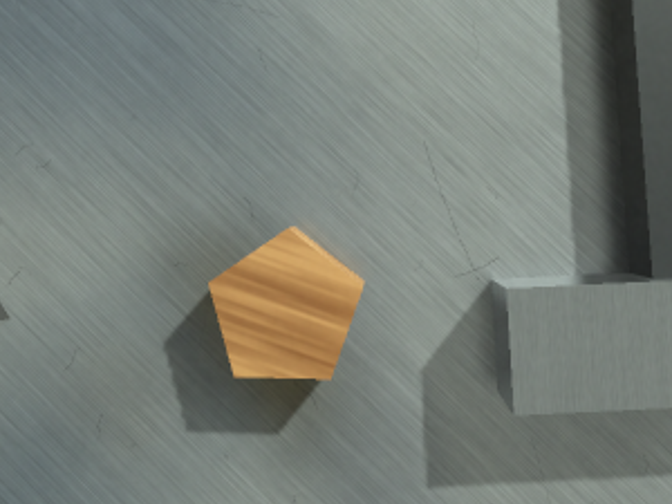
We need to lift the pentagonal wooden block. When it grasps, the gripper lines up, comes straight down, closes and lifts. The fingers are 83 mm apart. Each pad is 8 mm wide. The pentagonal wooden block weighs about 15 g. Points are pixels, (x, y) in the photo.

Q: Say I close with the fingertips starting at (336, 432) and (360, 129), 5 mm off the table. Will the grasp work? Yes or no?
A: Yes
